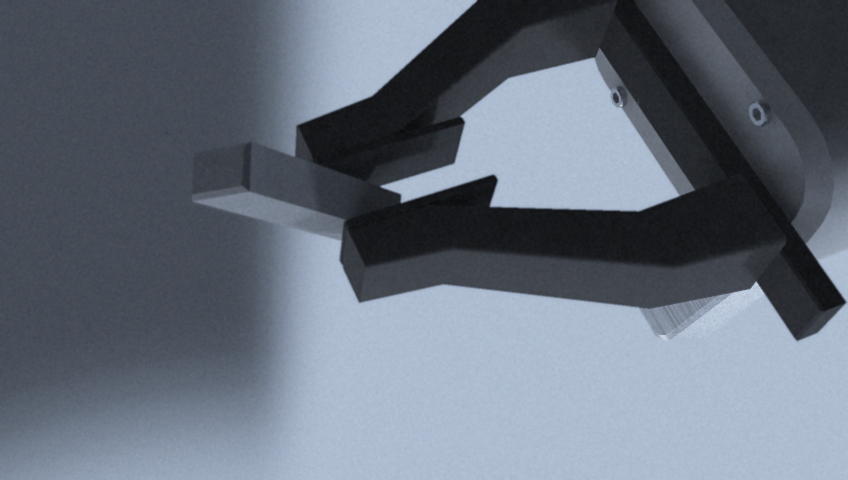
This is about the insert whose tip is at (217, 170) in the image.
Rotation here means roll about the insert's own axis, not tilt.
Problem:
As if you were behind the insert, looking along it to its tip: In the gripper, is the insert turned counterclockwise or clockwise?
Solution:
Counterclockwise
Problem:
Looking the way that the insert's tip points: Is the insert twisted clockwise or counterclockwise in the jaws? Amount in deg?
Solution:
30° counterclockwise
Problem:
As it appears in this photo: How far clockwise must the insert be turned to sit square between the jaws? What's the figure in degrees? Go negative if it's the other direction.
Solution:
-30
